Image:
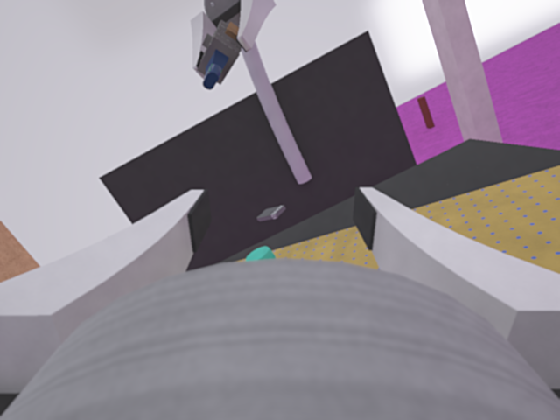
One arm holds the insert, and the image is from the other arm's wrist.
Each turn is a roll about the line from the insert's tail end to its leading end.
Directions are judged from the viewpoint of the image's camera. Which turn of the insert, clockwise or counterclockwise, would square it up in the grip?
clockwise

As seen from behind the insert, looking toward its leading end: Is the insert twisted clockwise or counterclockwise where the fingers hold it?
clockwise

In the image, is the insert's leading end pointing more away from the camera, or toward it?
toward

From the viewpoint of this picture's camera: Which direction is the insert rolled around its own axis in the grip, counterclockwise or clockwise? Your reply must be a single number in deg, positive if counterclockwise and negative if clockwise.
23
